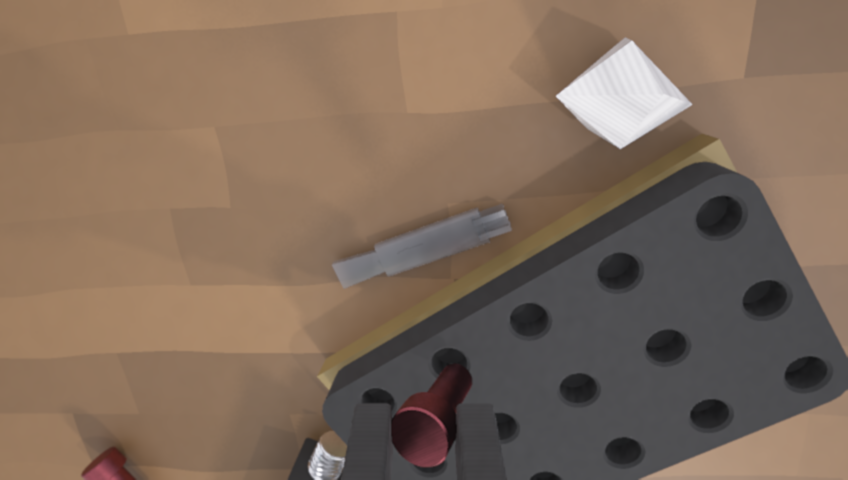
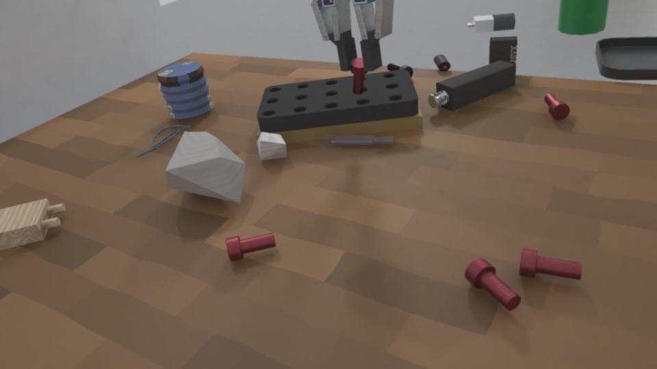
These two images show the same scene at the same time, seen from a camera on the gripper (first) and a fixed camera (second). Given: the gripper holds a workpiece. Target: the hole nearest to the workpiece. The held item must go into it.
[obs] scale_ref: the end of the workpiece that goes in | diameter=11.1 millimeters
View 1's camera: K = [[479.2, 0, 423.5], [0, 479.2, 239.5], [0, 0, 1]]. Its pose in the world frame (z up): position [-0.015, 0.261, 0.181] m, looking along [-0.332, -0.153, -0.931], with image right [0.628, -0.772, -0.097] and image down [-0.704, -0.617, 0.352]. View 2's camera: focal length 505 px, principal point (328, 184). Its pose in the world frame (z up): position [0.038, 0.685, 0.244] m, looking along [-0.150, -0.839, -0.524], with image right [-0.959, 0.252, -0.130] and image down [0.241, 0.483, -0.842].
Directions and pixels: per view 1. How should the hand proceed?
Swing the workpiece's tail end 16° to the right and 8° away from the viewer, pivoting on its leading end. Shift the workpiece 3.1 mm to the left and 3.4 mm away from the viewer. Then push it straight in.
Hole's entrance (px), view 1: (449, 365)
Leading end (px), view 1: (457, 378)
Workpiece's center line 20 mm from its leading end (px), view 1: (437, 408)
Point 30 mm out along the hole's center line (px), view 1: (444, 422)
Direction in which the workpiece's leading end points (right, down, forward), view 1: [0.36, -0.19, 0.91]
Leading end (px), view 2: (357, 91)
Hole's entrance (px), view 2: (363, 101)
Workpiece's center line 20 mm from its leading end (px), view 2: (358, 75)
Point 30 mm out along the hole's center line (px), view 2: (360, 74)
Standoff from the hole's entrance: 12.2 mm
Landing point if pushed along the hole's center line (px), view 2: (359, 102)
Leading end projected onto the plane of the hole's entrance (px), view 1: (458, 358)
